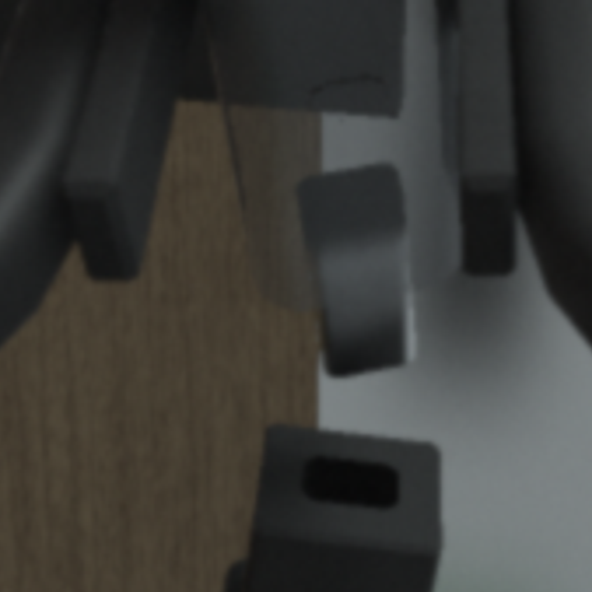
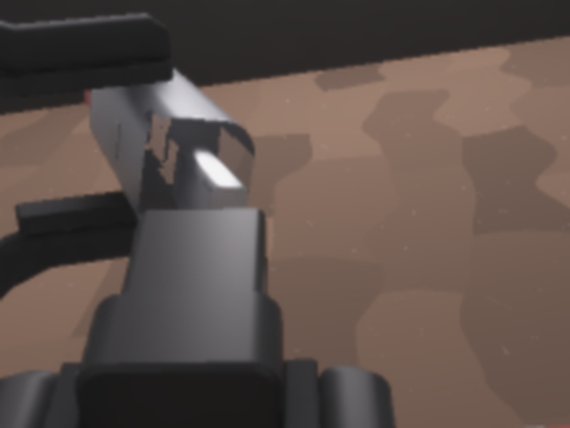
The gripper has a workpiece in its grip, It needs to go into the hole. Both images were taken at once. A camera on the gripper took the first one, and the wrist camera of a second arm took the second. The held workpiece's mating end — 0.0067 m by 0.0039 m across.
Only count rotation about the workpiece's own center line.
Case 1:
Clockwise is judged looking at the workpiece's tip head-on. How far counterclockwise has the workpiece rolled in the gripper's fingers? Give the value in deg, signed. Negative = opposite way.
-12
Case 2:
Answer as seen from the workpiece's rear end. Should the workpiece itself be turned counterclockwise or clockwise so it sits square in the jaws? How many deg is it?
clockwise, 12°
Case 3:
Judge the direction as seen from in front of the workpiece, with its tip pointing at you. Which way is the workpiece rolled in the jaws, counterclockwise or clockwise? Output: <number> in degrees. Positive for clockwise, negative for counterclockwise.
+12
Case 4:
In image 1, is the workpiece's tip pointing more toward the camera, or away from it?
away
